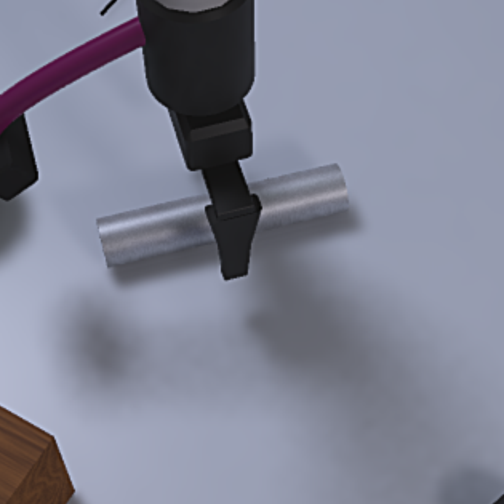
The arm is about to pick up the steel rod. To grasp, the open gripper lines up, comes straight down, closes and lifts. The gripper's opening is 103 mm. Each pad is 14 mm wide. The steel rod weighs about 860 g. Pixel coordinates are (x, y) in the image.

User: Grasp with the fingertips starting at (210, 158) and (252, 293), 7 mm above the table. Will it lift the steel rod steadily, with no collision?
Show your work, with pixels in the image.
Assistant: Way in: clear.
The fingers overlap it by 23 mm from their tips.
Width at the pads: 30 mm
Once gripped, the pads press on it head-on.
Weight: about 860 g
Center of mass: (222, 214), 4 mm horizontally from the middle of where it's gripped
The pads can hold that.
Answer: Yes.
